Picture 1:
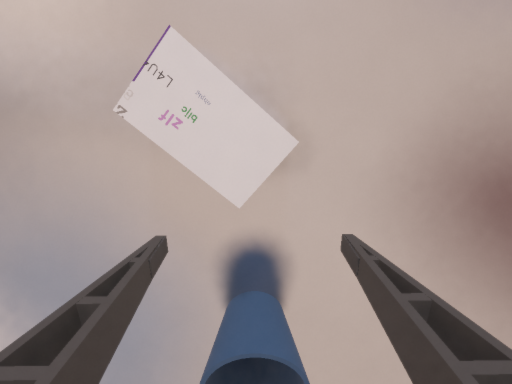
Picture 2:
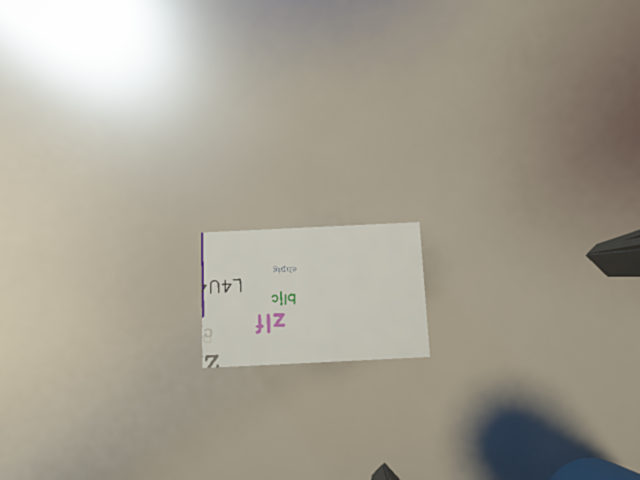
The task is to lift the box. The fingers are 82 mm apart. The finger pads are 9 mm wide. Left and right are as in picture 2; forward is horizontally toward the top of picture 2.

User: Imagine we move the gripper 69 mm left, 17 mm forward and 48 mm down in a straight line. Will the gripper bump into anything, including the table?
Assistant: Yes
